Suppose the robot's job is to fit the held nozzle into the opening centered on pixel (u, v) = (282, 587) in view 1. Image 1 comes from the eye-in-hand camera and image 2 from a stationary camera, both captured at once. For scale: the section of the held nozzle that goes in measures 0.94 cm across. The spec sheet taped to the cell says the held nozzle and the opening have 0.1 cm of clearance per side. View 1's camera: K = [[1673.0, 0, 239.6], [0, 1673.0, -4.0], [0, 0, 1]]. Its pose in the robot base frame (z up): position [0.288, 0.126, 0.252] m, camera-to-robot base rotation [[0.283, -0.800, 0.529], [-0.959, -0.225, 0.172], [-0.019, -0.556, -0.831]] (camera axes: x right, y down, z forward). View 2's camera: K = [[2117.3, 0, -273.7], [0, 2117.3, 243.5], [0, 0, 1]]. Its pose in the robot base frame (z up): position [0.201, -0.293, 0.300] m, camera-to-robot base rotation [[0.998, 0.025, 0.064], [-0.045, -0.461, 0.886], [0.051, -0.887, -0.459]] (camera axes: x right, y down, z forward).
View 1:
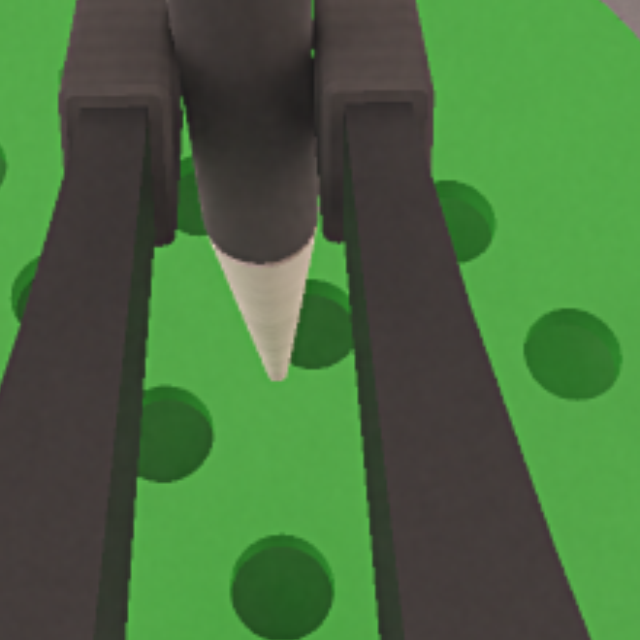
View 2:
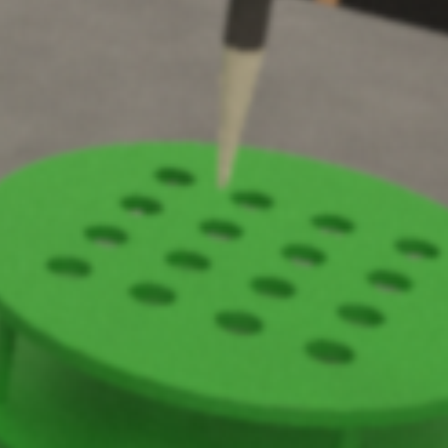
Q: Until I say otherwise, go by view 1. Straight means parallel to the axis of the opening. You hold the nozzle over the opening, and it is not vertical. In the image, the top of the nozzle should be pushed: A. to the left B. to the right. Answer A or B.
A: B
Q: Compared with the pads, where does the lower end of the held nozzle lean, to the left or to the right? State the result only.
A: right
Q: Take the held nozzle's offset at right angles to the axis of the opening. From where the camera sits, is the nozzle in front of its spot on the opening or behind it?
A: behind
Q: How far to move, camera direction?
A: 14.0 mm toward the camera.
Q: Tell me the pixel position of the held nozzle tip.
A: [277, 372]
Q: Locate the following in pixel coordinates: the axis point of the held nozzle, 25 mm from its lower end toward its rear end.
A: [266, 265]
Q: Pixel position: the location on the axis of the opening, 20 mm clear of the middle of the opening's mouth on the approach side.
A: [282, 533]
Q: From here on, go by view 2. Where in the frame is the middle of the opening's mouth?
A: [152, 294]
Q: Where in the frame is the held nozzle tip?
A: [221, 186]
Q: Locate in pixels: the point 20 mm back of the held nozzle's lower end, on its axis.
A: [234, 106]
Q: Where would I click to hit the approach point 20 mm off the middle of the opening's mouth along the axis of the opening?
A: [164, 218]
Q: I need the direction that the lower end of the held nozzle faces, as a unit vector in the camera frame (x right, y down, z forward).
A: [-0.04, 0.90, 0.42]
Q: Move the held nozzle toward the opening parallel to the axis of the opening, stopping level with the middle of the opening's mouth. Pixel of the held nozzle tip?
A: [203, 286]
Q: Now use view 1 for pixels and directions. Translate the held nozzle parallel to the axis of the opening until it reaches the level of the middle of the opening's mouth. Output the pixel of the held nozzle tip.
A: [277, 459]
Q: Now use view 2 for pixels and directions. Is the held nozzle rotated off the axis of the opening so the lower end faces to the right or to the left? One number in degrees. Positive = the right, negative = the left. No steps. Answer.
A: 1
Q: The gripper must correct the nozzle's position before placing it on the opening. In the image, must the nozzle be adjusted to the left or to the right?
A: To the left
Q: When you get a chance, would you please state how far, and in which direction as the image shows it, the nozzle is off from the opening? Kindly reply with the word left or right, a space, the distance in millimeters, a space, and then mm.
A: right 11.5 mm
